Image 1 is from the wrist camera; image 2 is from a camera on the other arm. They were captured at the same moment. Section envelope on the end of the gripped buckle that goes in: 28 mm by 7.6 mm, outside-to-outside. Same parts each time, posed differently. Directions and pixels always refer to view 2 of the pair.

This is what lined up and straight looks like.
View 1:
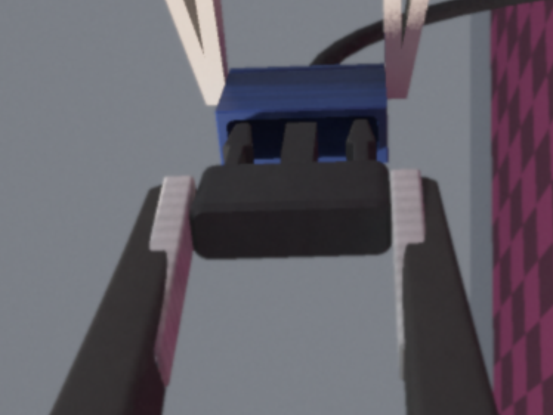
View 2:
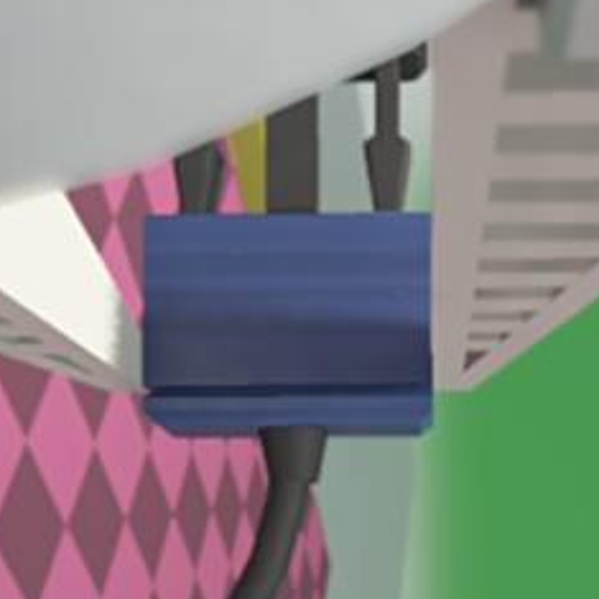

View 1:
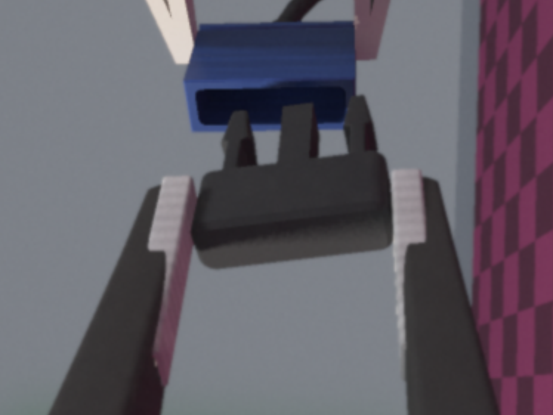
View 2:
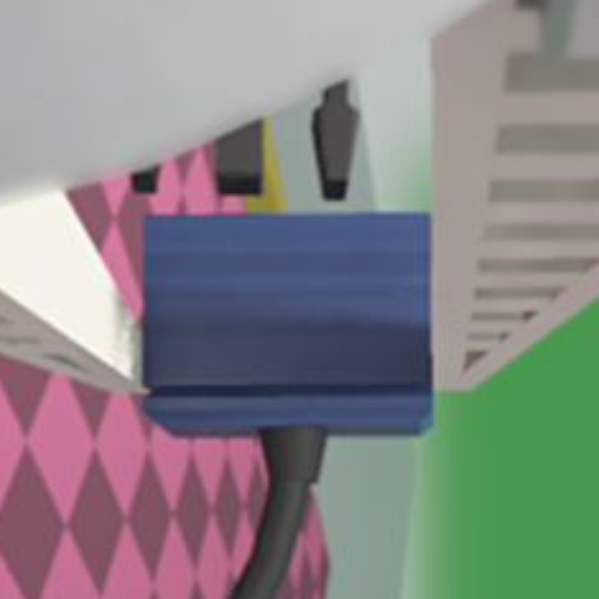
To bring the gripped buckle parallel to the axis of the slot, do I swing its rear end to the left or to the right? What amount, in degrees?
0.0 degrees
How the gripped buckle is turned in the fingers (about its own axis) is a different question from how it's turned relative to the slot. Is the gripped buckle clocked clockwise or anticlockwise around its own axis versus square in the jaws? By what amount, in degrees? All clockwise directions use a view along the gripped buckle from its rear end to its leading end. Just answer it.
anticlockwise, 7.0 degrees
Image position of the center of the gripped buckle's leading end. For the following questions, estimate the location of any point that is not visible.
(240, 186)
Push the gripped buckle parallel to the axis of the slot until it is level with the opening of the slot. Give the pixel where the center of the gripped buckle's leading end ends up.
(240, 228)
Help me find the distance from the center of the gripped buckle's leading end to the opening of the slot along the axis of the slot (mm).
5 mm
